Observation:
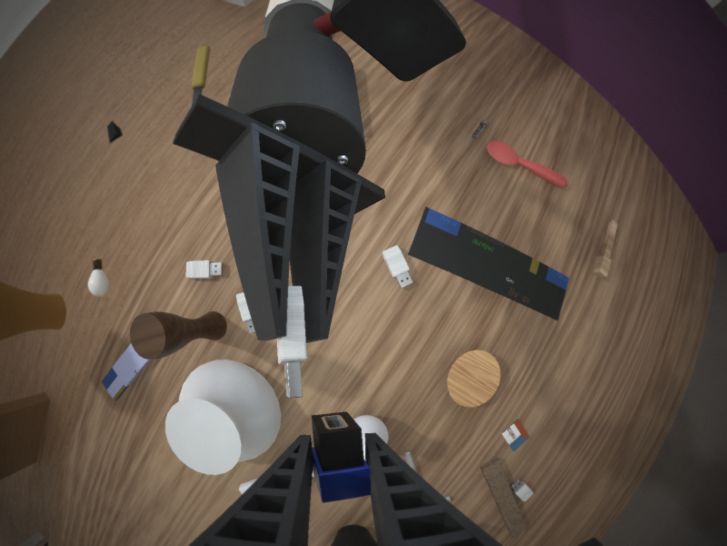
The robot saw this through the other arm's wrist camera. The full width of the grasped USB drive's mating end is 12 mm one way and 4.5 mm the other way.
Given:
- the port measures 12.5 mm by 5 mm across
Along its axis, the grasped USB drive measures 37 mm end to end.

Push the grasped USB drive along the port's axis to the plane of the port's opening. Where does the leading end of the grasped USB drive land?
(296, 419)

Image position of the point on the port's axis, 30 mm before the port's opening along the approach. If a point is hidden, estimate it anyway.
(327, 332)

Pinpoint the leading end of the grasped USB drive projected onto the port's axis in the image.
(332, 398)

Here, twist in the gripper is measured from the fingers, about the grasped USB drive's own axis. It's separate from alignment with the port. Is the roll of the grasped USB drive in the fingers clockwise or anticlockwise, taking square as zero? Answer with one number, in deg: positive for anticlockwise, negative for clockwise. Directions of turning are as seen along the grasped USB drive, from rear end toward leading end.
-30

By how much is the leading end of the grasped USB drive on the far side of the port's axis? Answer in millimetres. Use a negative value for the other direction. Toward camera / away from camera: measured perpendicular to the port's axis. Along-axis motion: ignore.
5.7

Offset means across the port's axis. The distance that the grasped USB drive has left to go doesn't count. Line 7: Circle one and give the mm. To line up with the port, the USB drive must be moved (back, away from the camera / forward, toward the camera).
Forward, toward the camera, 5.7 mm

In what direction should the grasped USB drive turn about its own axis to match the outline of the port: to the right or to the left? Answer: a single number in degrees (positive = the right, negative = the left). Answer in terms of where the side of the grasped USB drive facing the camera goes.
-4

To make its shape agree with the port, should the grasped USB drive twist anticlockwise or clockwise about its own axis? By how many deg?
Clockwise, 4°

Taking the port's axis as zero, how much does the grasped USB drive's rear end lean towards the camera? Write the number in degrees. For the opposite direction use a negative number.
-10

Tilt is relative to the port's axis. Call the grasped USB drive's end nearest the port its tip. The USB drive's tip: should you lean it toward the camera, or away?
away

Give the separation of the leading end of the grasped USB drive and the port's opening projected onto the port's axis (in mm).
8.2 mm

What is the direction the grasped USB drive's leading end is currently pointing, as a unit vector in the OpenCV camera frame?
[0.10, 0.94, -0.32]

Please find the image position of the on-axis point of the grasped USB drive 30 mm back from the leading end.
(289, 311)

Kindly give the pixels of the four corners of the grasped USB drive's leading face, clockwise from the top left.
(286, 396), (298, 395), (303, 397), (289, 398)

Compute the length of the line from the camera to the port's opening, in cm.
10.7 cm

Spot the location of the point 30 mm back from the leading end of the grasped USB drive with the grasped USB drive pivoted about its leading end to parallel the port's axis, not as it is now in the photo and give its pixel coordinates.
(288, 309)

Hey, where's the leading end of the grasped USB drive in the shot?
(294, 396)
